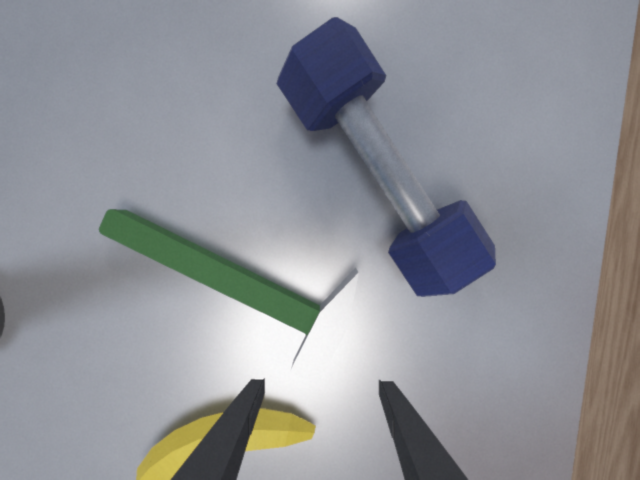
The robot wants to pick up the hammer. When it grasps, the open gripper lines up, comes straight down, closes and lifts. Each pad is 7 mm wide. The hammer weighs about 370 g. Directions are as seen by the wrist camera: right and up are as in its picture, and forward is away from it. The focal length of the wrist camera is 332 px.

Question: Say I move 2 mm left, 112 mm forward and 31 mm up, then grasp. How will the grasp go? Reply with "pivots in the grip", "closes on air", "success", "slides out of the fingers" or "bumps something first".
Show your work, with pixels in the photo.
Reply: Open fingertips: (286, 284) and (350, 285)
Their height above the table: 13 mm
Way in: a finger hits the hammer at (352, 292).
Answer: bumps something first

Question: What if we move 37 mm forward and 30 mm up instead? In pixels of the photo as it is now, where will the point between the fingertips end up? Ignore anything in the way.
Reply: (321, 303)

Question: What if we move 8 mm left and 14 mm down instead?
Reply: (303, 416)
